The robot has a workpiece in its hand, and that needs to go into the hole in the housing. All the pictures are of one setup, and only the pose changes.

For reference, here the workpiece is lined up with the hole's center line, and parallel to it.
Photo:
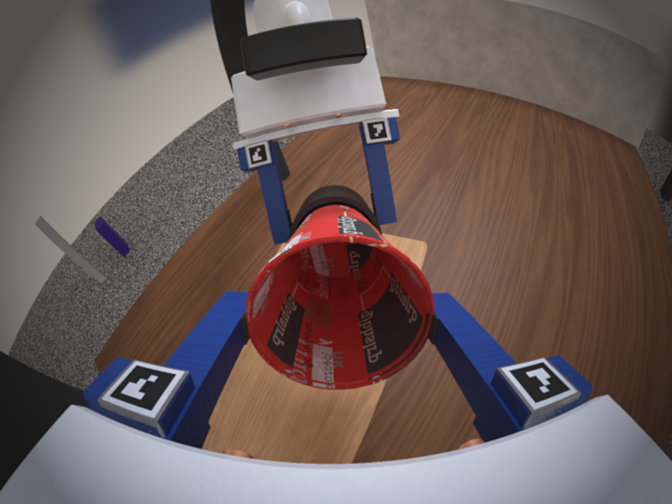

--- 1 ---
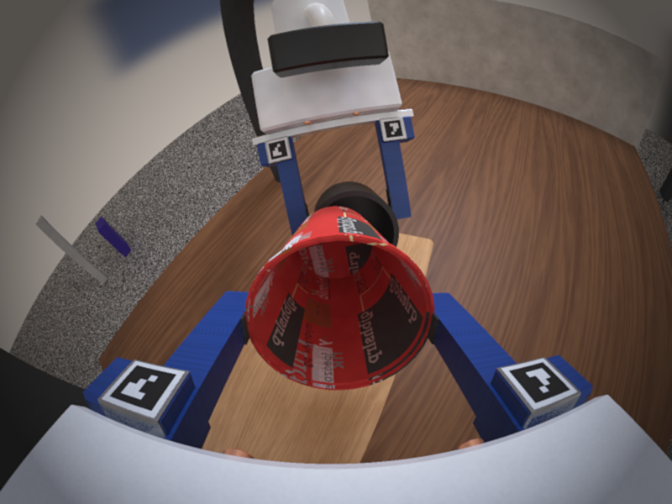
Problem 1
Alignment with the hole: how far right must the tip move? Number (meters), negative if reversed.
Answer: 0.0134
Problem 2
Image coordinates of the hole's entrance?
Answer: (354, 236)

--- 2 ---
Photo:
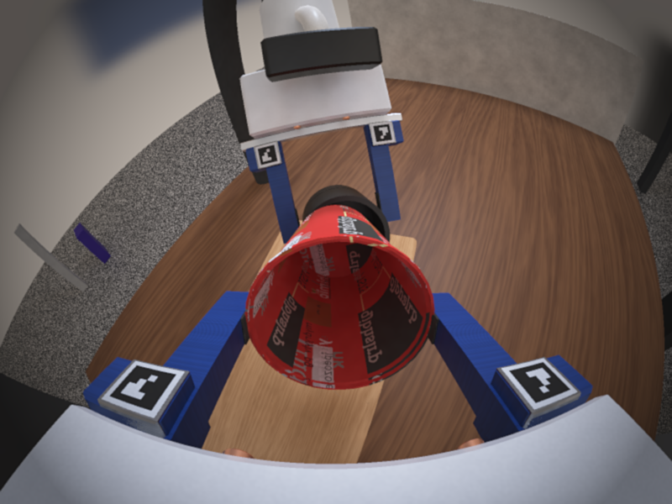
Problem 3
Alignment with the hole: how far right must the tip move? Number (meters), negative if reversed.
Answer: 0.0074
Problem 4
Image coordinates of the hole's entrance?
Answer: (346, 240)

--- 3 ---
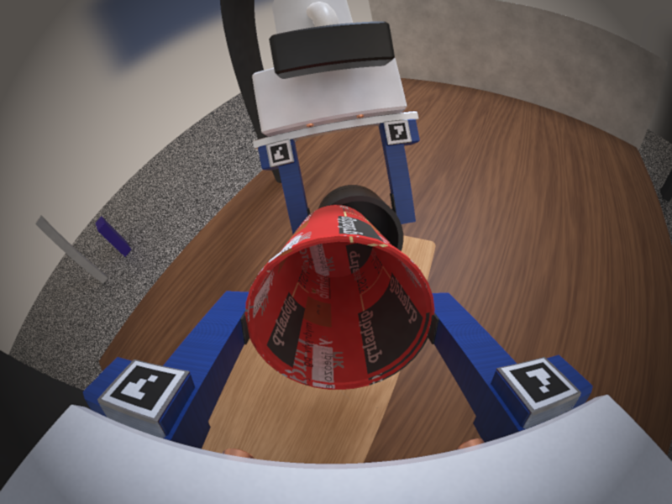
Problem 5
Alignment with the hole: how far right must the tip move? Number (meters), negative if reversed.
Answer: 0.0147
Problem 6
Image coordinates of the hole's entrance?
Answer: (358, 241)

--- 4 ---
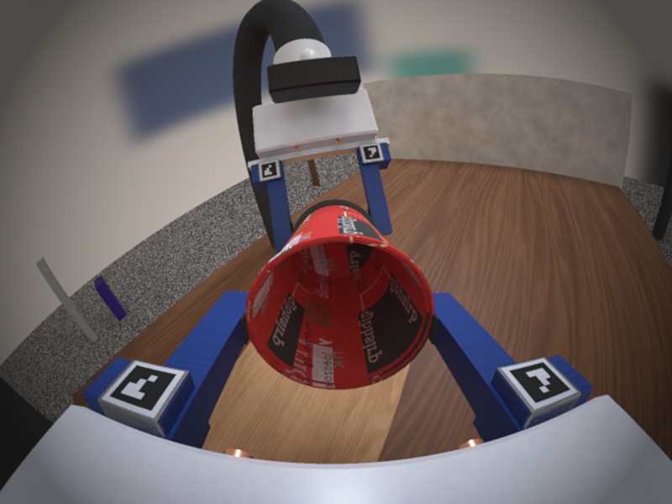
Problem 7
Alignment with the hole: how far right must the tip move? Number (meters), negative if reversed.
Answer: 0.0000
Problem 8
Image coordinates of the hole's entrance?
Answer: (335, 243)

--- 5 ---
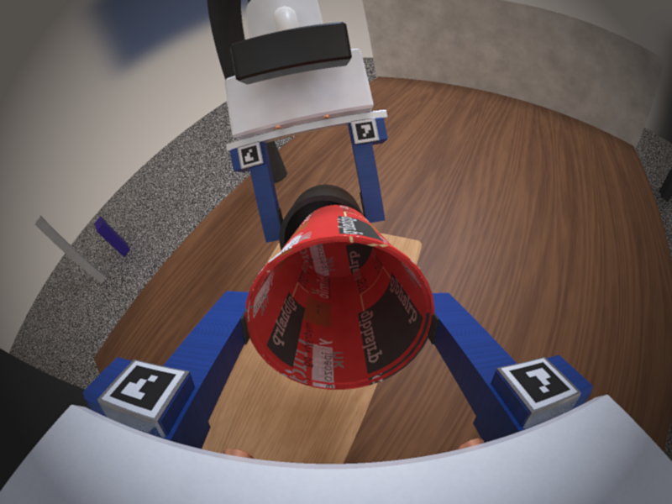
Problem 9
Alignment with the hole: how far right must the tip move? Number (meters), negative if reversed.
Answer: -0.0075
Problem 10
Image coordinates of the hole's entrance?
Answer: (324, 240)
